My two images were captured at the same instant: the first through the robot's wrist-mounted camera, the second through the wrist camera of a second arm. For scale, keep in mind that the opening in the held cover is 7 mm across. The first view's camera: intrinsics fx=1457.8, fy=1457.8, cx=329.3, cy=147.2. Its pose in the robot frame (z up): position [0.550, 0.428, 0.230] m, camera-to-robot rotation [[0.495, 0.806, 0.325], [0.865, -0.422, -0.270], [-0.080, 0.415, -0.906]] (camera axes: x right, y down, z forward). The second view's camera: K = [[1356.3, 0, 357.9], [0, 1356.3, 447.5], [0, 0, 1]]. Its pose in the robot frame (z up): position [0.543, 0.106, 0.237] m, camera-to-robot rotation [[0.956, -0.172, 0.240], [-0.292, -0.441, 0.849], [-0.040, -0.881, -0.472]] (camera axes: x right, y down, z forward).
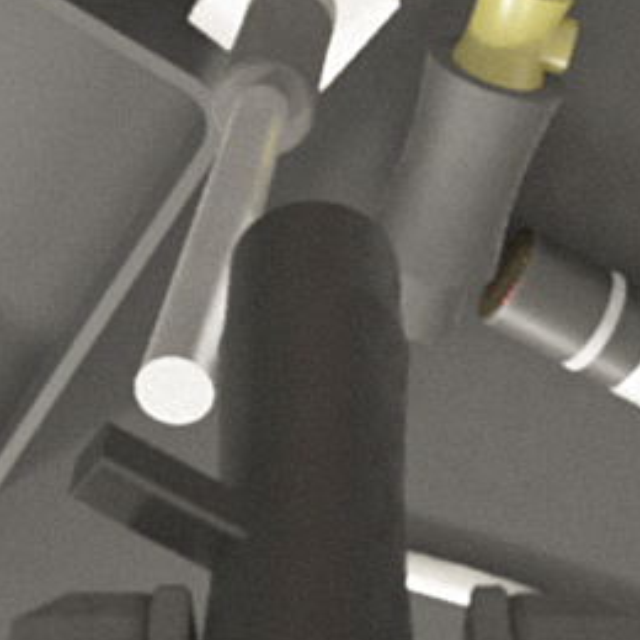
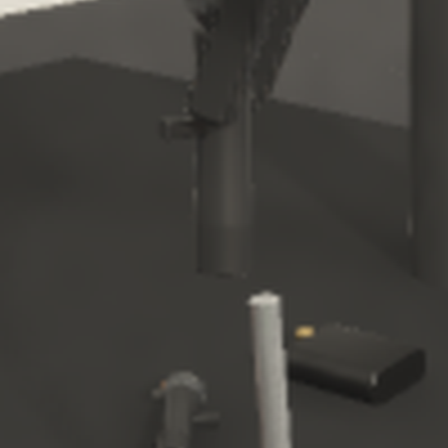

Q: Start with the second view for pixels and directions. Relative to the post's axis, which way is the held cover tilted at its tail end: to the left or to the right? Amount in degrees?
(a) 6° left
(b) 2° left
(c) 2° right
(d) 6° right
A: d
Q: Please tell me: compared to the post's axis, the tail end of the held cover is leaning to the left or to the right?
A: right
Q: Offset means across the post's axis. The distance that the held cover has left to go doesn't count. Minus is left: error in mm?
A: -8.7 mm
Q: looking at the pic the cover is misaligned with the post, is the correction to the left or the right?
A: to the right
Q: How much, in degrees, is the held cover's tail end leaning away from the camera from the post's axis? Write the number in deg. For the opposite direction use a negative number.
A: 3
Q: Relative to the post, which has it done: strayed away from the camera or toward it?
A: away
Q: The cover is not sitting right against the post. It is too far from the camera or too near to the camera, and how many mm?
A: Too far from the camera, by 15.8 mm.
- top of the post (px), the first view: (174, 390)
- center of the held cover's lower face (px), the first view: (314, 271)
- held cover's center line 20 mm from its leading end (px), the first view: (311, 438)
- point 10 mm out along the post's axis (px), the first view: (151, 463)
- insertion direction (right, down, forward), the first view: [0.08, -0.41, 0.91]
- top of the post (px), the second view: (264, 300)
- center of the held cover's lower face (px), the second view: (222, 268)
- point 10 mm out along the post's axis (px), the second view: (261, 256)
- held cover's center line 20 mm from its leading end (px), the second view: (223, 180)
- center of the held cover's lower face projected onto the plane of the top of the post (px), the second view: (223, 277)
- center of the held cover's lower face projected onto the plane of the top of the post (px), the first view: (316, 258)
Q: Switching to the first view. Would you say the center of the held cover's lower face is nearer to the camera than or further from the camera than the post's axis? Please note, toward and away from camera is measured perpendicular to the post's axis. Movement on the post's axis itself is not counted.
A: nearer
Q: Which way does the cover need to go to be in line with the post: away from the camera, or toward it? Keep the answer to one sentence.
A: It needs to go away from the camera.
